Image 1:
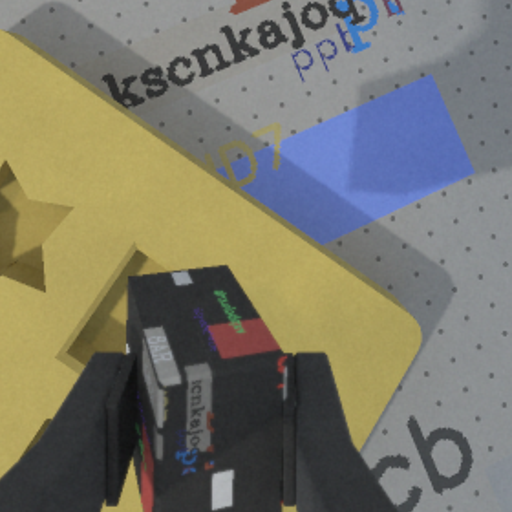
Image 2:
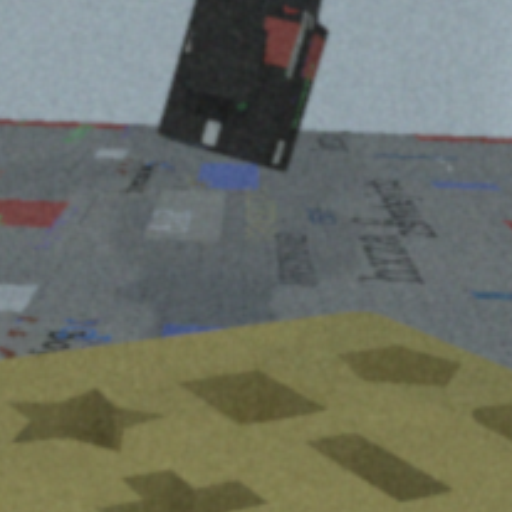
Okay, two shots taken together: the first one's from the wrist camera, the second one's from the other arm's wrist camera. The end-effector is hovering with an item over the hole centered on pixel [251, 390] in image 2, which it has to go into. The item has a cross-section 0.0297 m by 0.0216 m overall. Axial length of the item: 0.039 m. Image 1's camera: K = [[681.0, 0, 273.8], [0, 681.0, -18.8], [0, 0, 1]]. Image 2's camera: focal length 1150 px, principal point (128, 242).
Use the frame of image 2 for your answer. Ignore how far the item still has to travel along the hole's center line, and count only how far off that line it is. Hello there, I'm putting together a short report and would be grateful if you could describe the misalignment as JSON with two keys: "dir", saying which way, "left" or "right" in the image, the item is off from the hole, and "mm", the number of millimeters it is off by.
{"dir": "left", "mm": 11}

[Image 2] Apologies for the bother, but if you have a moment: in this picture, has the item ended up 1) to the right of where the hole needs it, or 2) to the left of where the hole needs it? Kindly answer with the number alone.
2

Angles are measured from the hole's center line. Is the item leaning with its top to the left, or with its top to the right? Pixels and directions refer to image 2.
Top to the right

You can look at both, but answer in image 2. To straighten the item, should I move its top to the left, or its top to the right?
Top to the left

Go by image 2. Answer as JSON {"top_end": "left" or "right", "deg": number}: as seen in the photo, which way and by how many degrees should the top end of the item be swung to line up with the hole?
{"top_end": "left", "deg": 14}

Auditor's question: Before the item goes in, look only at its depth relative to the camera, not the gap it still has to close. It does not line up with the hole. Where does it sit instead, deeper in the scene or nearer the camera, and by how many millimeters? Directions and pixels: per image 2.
Deeper in the scene, 18 mm

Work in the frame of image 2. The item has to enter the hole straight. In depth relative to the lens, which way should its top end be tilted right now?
Toward the lens
